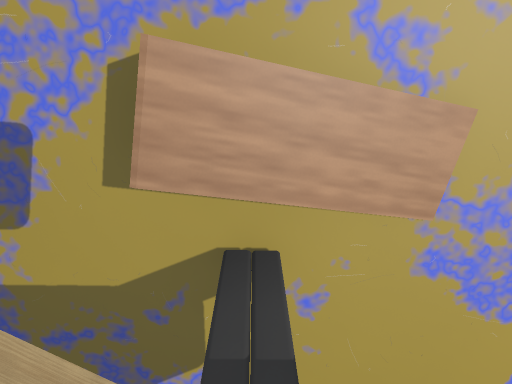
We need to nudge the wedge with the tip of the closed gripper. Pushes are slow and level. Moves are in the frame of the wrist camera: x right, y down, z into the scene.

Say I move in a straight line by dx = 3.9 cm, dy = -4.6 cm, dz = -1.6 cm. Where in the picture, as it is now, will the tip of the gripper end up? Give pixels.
(356, 149)

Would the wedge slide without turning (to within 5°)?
No
